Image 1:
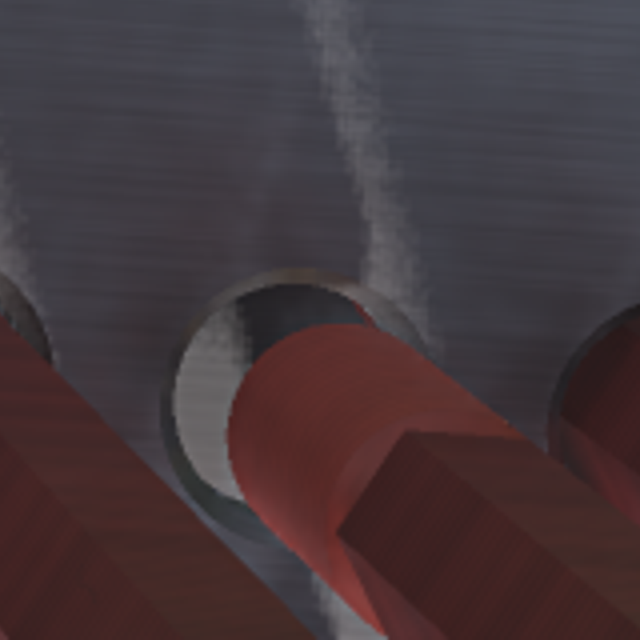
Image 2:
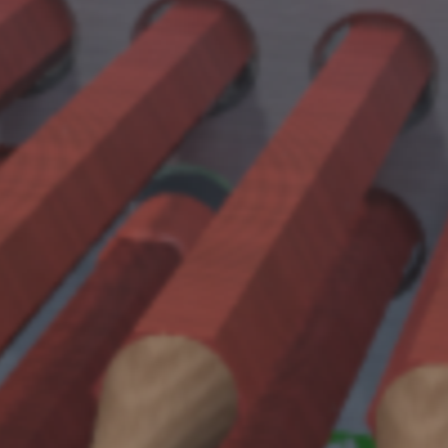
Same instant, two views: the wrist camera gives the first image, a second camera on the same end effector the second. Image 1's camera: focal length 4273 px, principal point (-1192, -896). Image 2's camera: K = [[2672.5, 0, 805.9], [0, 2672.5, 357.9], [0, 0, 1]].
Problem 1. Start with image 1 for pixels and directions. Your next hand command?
It's lined up and straight, so slide it straight in.
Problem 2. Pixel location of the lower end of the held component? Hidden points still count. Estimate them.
(332, 429)
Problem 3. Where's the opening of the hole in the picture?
(300, 408)
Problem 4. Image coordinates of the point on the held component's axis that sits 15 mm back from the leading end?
(480, 560)
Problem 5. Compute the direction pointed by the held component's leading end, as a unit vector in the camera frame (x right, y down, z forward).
[0.00, 0.00, 1.00]
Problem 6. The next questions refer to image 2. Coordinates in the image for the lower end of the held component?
(178, 240)
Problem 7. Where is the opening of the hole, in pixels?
(186, 226)
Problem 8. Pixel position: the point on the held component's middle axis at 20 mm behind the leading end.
(126, 311)
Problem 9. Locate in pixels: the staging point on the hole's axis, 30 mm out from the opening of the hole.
(106, 332)
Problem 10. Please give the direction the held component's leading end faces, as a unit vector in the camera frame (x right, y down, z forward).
[-0.02, -0.32, 0.95]
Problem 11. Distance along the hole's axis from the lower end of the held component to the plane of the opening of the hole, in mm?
3.6 mm
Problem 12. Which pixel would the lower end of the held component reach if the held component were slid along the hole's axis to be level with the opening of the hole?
(186, 229)
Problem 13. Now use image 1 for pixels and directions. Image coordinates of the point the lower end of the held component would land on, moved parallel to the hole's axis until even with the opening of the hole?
(300, 401)
